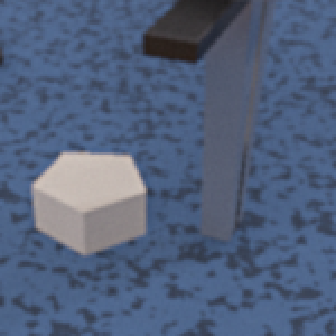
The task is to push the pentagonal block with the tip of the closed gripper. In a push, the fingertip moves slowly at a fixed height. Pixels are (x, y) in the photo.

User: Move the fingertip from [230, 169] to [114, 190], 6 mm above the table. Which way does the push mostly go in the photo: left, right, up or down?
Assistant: left

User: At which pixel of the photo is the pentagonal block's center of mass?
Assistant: [91, 200]

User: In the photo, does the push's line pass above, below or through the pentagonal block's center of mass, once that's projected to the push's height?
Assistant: Above it

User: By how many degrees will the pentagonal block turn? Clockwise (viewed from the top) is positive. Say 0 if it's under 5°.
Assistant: -17
